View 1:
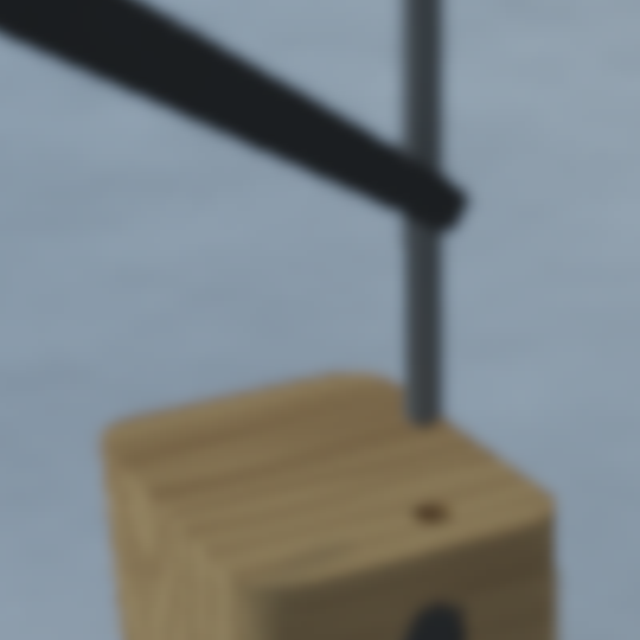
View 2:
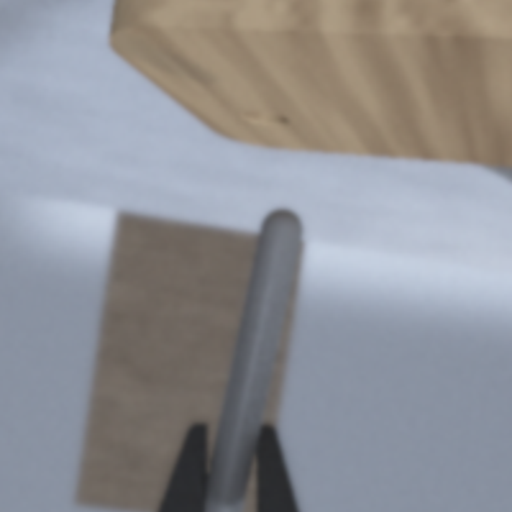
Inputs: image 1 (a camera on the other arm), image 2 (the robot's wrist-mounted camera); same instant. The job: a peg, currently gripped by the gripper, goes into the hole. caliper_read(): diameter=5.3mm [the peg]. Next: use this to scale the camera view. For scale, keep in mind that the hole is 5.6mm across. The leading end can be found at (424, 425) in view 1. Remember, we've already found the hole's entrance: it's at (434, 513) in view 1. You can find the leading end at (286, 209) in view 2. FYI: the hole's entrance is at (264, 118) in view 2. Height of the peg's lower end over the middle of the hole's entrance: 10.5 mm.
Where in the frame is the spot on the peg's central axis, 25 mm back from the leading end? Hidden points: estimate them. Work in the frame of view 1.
(422, 244)
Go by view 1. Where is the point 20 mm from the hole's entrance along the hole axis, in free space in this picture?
(428, 368)
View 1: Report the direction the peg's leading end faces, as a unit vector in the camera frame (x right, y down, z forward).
[-0.02, 0.88, 0.47]
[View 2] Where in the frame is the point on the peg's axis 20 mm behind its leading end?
(251, 369)
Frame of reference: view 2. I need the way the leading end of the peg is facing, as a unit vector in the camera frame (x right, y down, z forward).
[0.21, -0.98, -0.07]
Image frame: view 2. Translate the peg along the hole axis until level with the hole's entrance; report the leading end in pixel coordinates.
(299, 123)
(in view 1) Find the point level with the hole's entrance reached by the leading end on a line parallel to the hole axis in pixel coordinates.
(427, 500)
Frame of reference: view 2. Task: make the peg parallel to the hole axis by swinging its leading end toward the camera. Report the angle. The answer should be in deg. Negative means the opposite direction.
-1.2
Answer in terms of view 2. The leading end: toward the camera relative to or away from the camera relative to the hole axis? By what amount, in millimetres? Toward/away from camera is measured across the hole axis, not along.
Toward, 0.2 mm
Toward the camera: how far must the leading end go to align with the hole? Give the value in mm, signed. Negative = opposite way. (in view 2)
-0.2
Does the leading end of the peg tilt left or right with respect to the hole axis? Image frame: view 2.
Right
